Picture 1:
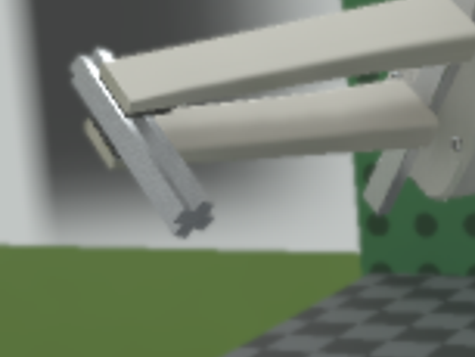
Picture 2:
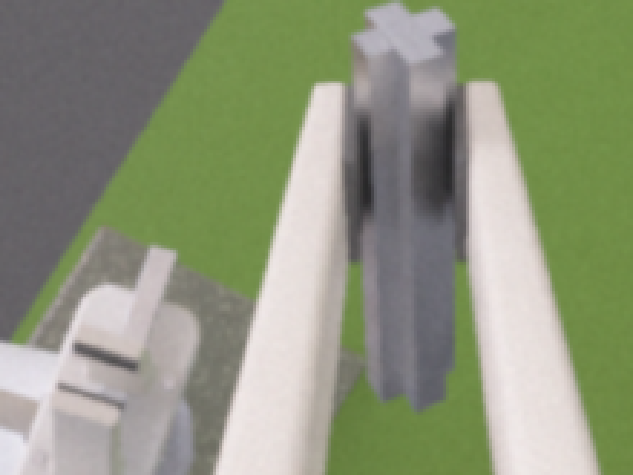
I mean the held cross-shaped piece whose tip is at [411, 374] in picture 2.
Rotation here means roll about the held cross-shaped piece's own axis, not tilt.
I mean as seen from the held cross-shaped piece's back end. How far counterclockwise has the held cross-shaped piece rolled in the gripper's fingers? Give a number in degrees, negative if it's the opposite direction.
28
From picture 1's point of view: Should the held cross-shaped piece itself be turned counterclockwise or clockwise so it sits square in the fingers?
Counterclockwise
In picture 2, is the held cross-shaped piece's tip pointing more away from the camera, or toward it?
Away
